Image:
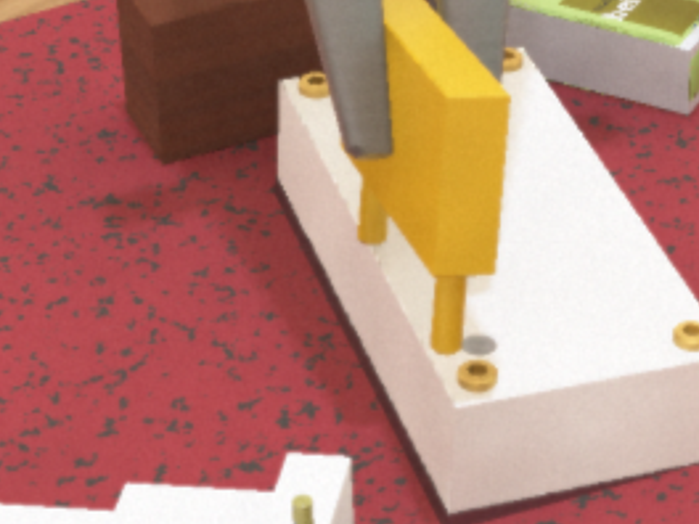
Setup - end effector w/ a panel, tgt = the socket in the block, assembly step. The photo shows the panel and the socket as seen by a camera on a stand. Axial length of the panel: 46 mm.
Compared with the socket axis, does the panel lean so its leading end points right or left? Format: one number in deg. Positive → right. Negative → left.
-1
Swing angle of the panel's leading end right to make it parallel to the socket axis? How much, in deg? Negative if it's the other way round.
1
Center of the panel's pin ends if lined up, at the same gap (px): [436, 241]
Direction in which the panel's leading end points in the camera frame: [-0.11, 0.97, 0.23]
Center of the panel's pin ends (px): [407, 293]
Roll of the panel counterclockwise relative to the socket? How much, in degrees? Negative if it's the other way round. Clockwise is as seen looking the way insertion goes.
-3
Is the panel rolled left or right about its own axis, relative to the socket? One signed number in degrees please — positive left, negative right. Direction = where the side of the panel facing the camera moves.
3
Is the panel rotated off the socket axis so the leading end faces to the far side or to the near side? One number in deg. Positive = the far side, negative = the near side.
-12
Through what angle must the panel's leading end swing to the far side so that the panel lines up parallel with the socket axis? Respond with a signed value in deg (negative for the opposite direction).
12
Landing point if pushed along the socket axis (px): [405, 318]
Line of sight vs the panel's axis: 67°
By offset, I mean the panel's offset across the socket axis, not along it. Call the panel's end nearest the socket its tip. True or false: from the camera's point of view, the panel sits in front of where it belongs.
True
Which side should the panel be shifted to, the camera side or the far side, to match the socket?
The far side, 15.6 mm.
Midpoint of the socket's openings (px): [435, 266]
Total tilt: 12°
